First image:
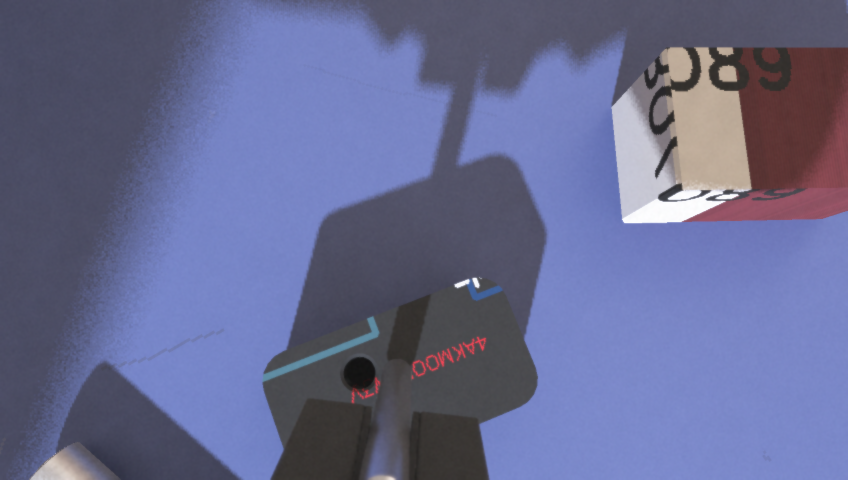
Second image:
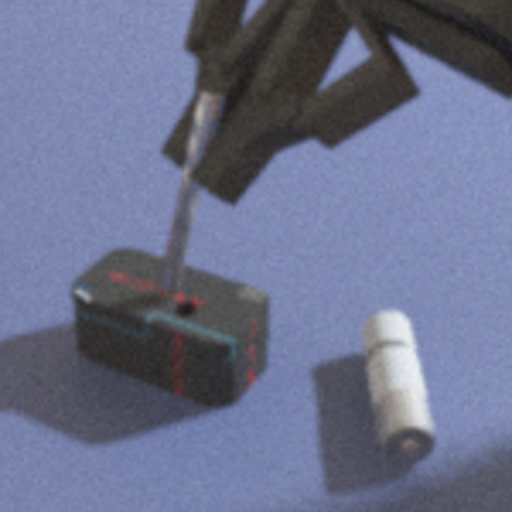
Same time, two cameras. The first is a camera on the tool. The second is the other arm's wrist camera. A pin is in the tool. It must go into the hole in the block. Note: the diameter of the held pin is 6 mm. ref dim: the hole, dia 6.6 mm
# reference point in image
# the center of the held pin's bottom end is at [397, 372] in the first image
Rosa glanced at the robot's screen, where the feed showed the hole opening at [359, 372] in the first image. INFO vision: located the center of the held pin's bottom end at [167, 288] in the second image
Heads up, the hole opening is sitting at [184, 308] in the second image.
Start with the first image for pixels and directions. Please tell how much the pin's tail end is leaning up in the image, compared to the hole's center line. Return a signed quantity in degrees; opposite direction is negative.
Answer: -13
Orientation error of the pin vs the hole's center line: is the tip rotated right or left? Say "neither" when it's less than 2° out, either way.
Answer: right
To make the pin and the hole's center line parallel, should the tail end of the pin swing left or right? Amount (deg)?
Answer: right, 3°
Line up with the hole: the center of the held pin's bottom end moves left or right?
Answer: left
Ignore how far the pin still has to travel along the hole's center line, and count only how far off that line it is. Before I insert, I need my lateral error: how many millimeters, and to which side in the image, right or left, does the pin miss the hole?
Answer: 7.7 mm, right
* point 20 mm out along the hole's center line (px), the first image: [355, 375]
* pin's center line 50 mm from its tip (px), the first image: [384, 474]
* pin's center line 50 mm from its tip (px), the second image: [206, 122]
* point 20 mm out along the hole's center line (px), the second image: [183, 246]
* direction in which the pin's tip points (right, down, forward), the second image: [-0.24, 0.89, 0.39]
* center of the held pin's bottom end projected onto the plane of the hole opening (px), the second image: [168, 295]
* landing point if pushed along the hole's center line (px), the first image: [396, 372]
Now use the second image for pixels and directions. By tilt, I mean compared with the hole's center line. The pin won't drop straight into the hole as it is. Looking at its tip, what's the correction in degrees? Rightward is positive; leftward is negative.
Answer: +13°
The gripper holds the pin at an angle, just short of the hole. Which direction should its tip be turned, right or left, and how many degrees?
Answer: Right, 13 degrees
